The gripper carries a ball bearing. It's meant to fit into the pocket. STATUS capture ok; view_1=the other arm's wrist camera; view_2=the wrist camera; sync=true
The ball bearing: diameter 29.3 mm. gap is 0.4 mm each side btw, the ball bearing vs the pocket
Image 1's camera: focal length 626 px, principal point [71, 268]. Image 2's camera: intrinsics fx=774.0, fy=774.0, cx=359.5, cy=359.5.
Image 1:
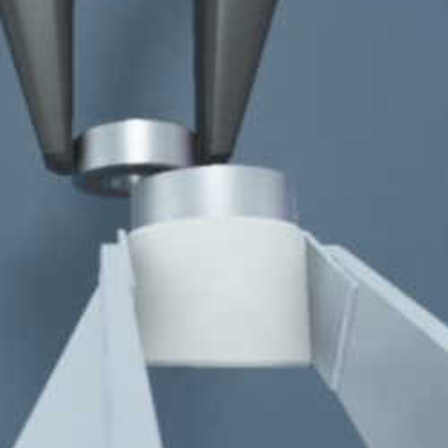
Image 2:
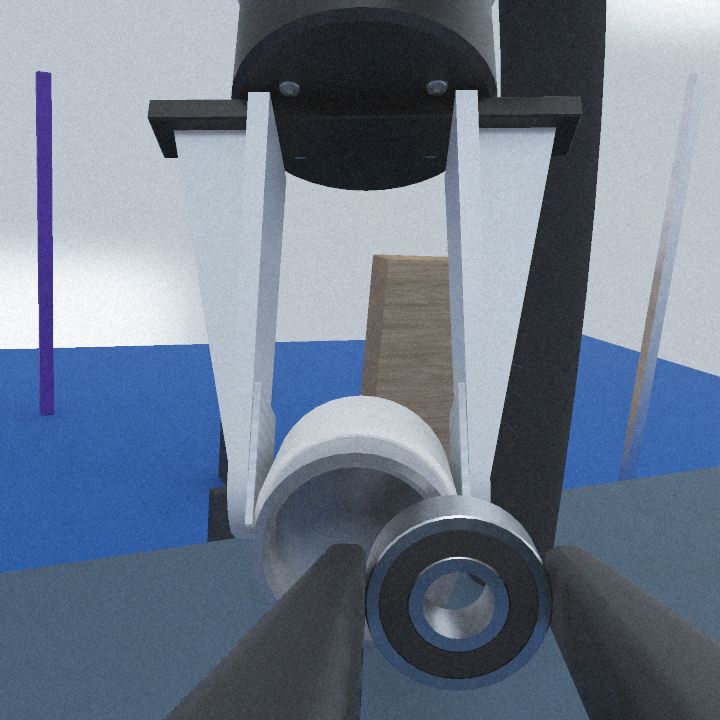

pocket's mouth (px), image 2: [355, 553]
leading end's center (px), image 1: [135, 182]
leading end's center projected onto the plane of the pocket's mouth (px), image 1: [135, 194]
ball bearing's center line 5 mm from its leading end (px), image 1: [135, 161]
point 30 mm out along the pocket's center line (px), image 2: [348, 647]
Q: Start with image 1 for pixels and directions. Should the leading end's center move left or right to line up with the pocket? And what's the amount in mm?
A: right, 17 mm
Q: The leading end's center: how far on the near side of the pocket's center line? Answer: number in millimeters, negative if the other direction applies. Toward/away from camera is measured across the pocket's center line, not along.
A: -1
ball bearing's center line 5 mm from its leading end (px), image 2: [455, 592]
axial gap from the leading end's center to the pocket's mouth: 3 mm
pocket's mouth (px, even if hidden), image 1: [210, 190]
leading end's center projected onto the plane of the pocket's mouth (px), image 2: [451, 571]
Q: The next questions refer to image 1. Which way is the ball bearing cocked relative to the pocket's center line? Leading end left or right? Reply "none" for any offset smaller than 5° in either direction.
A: none
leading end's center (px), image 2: [452, 578]
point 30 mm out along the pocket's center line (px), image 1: [206, 65]
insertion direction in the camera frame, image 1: [-0.01, 0.99, -0.15]
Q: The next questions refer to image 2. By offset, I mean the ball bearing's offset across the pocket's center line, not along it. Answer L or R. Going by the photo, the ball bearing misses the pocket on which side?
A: R
